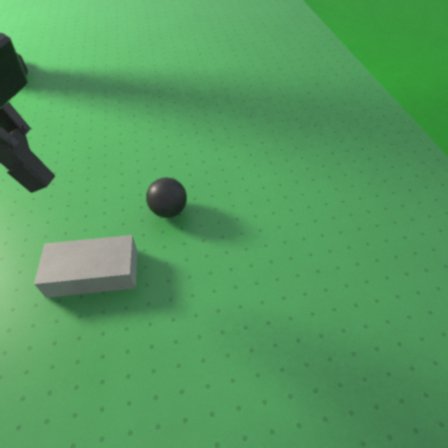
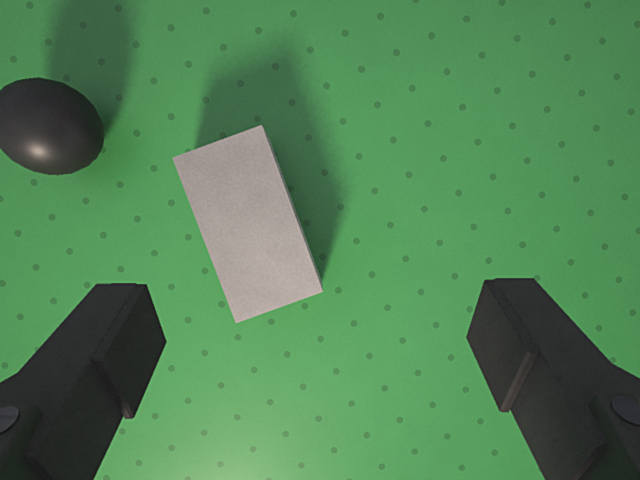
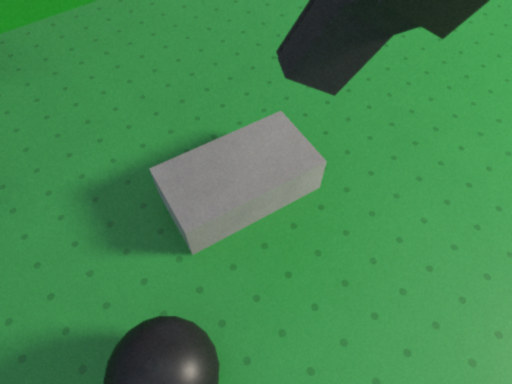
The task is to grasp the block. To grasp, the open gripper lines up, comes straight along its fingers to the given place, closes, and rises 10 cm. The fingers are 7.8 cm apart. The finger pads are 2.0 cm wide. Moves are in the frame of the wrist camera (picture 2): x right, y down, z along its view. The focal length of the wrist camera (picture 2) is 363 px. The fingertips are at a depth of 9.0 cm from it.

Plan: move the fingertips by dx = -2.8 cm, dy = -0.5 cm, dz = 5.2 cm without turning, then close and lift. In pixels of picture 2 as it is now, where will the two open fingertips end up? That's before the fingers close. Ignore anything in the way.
(146, 272) and (346, 270)

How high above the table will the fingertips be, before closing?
3.2 cm

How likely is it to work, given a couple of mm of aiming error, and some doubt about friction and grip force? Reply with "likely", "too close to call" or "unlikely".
unlikely
